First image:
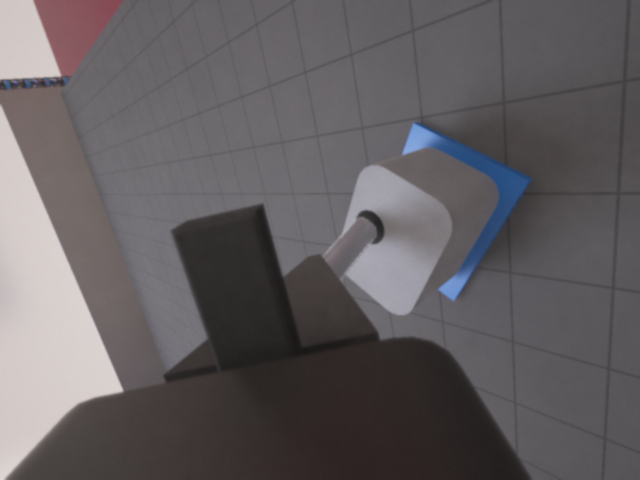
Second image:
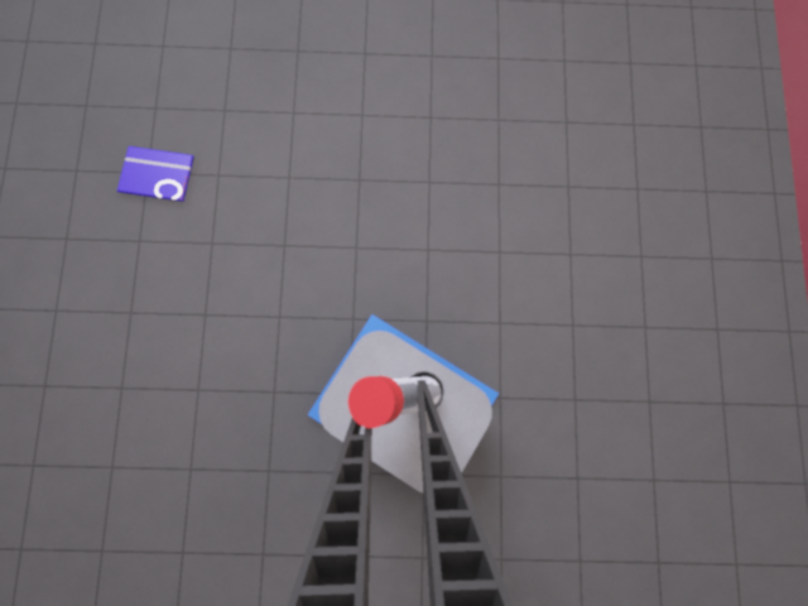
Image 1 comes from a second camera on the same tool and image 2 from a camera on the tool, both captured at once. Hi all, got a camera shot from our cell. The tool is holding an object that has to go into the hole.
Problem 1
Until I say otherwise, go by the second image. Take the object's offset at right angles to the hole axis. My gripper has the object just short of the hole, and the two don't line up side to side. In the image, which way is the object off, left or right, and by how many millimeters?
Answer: Right, 0.9 mm
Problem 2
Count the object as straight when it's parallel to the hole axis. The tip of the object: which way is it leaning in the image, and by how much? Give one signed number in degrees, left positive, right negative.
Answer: -21.0°
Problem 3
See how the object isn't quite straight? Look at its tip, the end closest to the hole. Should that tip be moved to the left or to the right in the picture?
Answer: Left
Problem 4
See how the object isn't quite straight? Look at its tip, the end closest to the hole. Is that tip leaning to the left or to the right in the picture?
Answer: Right
